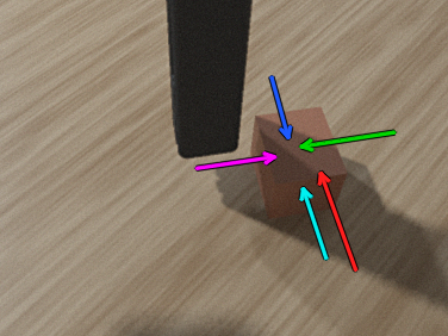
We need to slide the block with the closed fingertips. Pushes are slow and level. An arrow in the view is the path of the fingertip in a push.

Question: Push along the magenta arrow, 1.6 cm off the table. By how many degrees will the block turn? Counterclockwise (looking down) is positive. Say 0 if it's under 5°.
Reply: 0
